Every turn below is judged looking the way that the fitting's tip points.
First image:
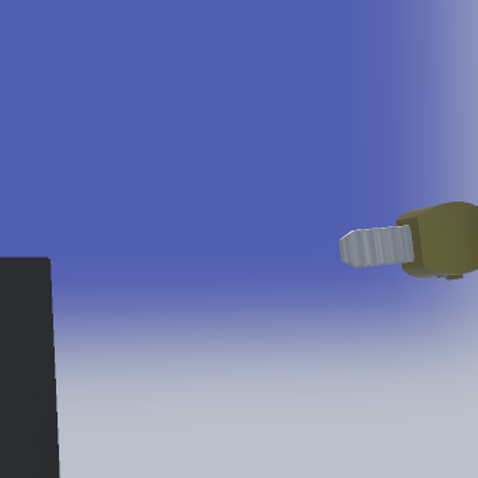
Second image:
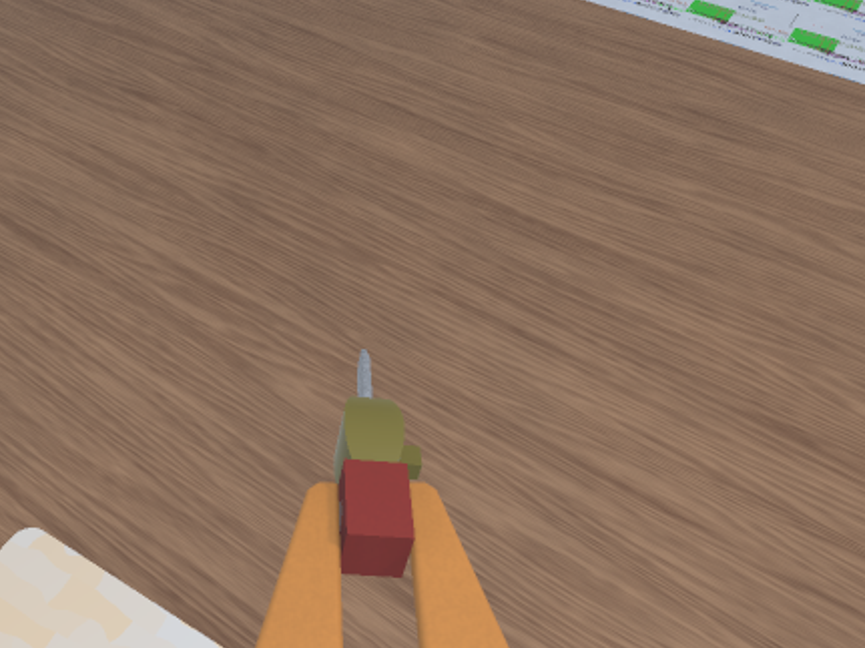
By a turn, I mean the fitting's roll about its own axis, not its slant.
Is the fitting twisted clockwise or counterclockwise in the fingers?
clockwise

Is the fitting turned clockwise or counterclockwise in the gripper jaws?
clockwise
